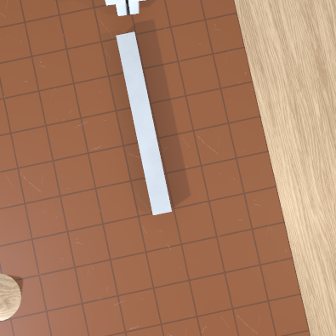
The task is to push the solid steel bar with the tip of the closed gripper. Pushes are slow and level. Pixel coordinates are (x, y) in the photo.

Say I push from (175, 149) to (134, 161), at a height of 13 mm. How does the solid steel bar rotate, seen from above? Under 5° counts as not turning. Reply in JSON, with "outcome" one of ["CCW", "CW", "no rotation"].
{"outcome": "CW"}
